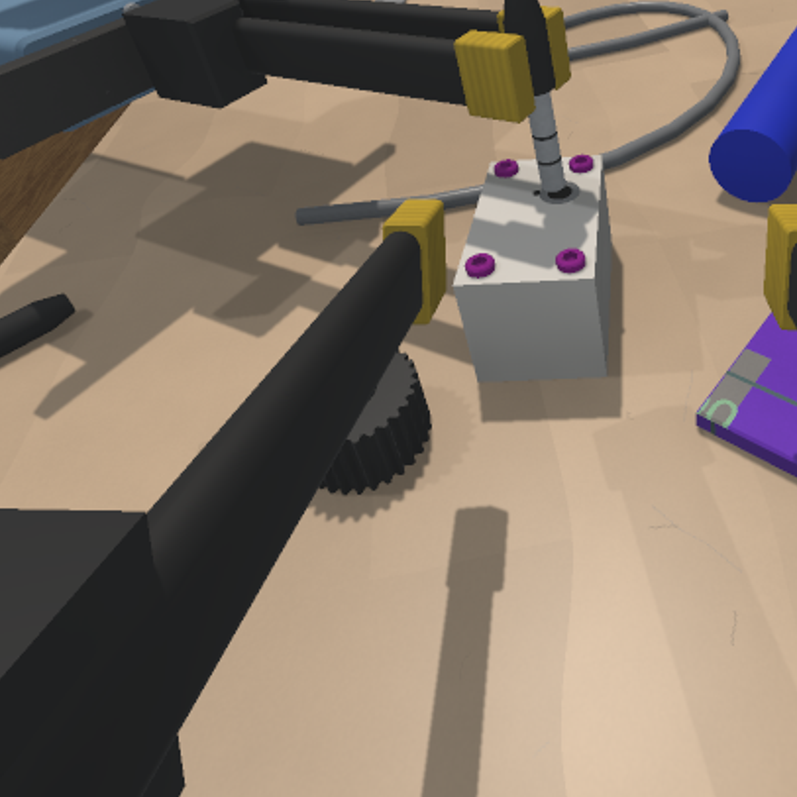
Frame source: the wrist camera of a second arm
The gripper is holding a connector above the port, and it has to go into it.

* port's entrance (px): (559, 192)
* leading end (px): (554, 187)
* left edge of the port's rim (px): (547, 194)
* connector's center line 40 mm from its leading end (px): (529, 48)
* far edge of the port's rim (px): (558, 185)
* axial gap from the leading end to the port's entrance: 1.2 mm
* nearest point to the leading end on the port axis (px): (559, 188)
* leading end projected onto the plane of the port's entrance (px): (554, 191)
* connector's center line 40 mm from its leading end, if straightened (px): (532, 46)
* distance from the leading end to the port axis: 1.5 mm
